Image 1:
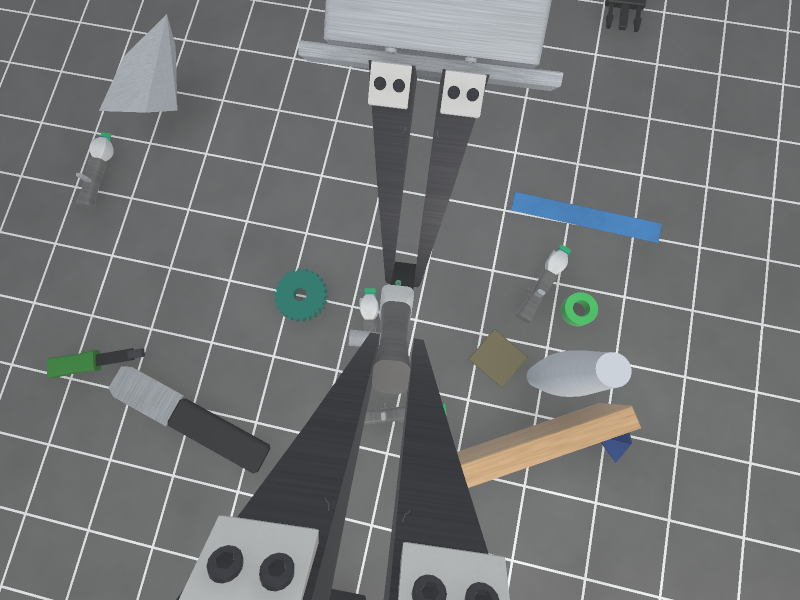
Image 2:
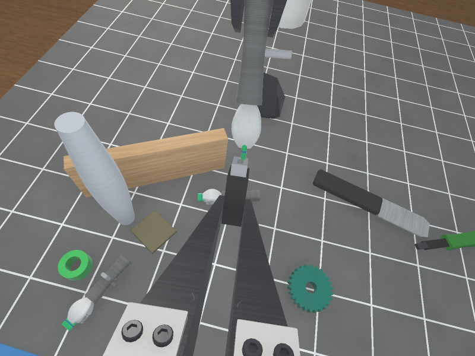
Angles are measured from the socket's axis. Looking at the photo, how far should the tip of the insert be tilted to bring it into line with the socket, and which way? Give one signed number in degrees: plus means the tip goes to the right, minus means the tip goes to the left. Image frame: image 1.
2°
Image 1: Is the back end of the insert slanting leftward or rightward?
It slants rightward.
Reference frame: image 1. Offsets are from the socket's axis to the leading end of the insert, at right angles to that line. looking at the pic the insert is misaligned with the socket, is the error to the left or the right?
to the left
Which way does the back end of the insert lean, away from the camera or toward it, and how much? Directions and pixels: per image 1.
Toward the camera, 4 degrees.
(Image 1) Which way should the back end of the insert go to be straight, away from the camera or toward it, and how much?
Away from the camera, 4 degrees.
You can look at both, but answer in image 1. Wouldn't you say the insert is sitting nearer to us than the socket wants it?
Yes
